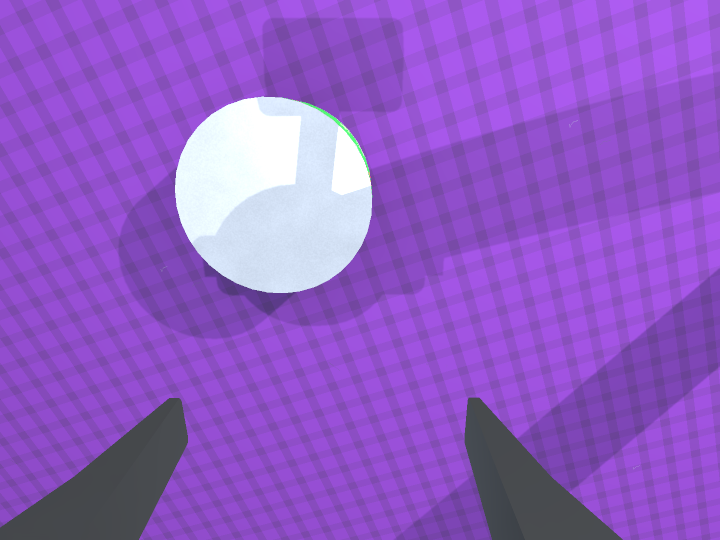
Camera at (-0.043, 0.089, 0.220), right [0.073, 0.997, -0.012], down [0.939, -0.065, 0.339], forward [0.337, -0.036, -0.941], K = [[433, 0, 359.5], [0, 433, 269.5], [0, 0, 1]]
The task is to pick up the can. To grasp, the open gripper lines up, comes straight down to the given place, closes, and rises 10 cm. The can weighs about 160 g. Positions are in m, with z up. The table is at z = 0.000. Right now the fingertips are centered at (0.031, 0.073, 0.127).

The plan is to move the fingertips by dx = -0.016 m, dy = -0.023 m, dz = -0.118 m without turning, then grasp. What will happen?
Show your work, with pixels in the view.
Open fingertips: (224, 241) and (369, 240)
Their height above the table: 0.008 m
Way in: a finger hits the can at (208, 262).
Answer: A finger hits the can on the way in.
